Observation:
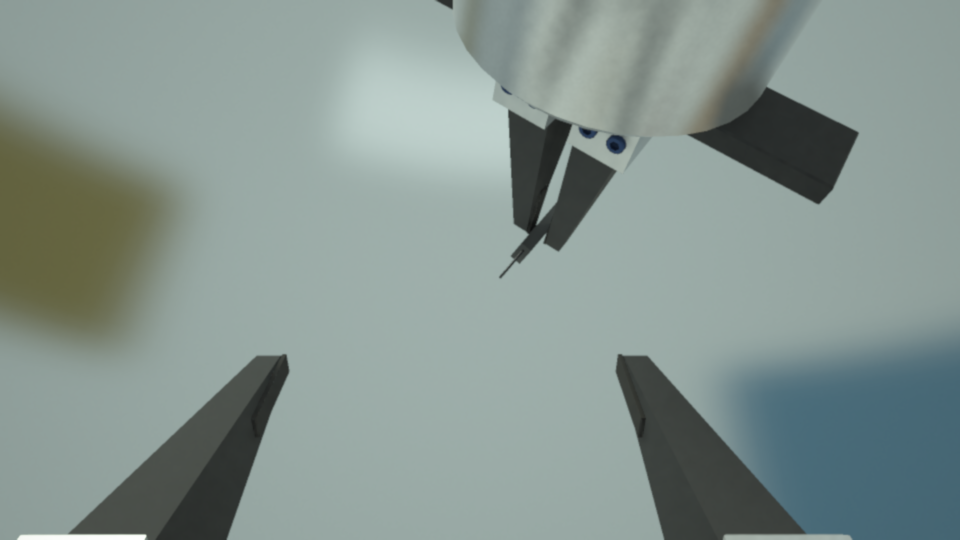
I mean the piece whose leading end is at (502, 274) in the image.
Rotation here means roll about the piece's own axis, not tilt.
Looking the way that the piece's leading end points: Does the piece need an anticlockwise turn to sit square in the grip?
no
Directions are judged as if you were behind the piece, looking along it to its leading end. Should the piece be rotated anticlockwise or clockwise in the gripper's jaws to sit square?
clockwise
